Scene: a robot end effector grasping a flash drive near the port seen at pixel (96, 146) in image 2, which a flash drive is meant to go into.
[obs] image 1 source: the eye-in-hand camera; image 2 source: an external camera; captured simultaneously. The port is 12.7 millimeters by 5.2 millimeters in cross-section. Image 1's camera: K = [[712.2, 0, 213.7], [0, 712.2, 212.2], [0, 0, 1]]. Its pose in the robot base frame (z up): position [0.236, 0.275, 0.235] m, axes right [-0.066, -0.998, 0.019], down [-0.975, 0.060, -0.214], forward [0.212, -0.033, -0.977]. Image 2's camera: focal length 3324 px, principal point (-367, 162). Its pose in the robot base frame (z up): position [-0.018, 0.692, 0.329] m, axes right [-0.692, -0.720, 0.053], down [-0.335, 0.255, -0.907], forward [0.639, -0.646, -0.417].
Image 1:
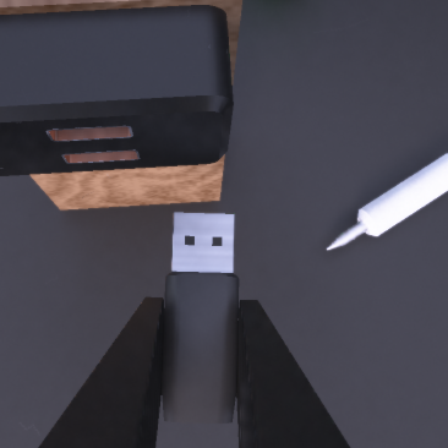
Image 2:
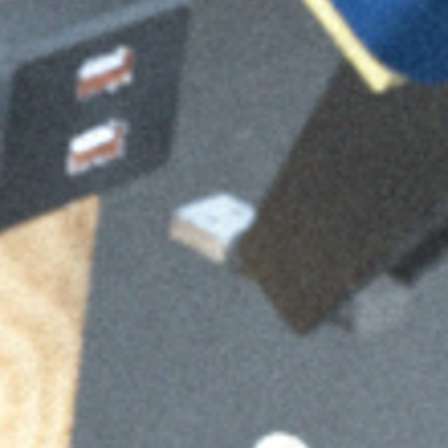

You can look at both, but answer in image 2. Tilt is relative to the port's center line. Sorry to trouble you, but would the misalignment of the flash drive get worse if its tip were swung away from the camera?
Yes
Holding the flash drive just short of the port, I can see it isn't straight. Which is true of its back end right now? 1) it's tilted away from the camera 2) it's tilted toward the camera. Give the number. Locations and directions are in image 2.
2
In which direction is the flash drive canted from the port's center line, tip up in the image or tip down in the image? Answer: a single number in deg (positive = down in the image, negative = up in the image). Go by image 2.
-4
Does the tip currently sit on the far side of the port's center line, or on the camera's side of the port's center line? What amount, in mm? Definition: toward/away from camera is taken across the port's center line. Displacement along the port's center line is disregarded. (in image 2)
far side, 22.7 mm
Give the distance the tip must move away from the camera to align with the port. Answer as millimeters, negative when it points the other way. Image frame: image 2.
-22.7
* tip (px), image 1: (204, 214)
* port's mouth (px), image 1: (101, 156)
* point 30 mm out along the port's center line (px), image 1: (107, 324)
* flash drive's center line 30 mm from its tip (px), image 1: (199, 369)
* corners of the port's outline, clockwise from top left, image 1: (63, 154), (135, 150), (138, 159), (68, 163)
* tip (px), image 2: (196, 214)
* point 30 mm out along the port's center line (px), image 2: (247, 210)
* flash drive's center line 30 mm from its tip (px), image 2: (336, 287)
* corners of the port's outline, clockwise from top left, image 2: (73, 141), (123, 122), (119, 151), (69, 171)
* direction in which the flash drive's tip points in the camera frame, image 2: [-0.62, -0.37, 0.69]
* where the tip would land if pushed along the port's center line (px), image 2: (155, 197)
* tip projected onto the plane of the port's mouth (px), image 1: (201, 172)
